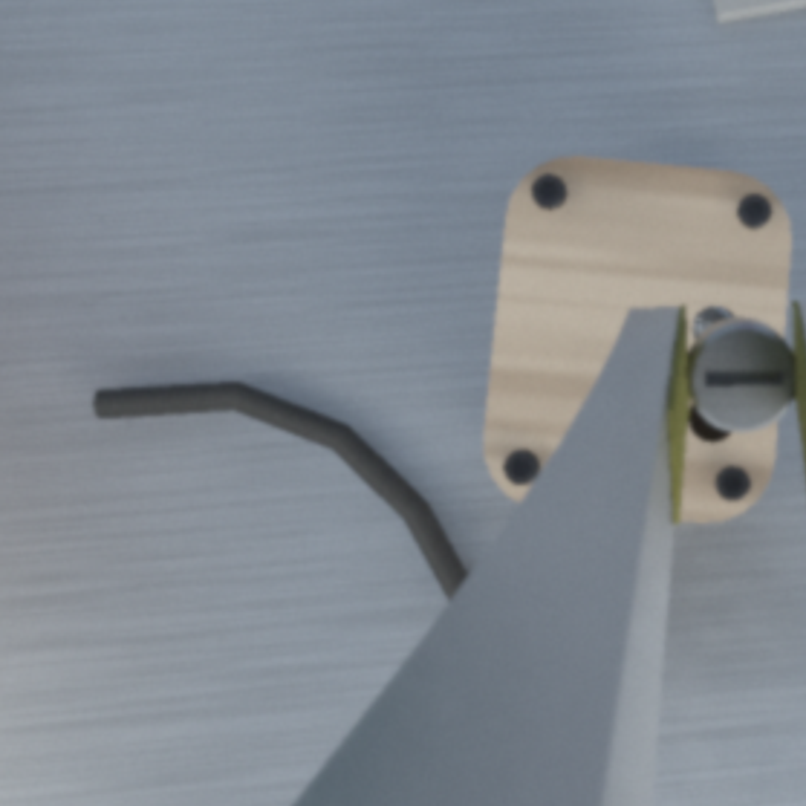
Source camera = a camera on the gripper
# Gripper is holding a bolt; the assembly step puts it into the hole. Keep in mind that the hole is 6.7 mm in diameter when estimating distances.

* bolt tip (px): x=715, y=328
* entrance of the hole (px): x=712, y=417
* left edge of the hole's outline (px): x=687, y=417
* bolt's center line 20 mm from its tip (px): x=730, y=355
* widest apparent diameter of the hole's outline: 50 px
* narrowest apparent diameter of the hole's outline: 49 px
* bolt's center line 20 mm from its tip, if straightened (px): x=724, y=309
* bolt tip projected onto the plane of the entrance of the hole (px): x=710, y=337
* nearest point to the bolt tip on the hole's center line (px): x=717, y=414

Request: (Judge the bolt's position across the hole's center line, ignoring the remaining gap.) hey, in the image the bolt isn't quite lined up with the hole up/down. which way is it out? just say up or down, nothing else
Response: up

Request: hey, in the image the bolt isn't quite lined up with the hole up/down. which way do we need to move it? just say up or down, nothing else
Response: down

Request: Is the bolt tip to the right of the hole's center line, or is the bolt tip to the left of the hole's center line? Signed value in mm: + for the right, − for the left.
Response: 0

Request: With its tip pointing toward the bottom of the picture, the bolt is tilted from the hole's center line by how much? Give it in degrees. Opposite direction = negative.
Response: -15

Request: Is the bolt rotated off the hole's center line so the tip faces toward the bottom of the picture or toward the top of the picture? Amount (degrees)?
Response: 15° up
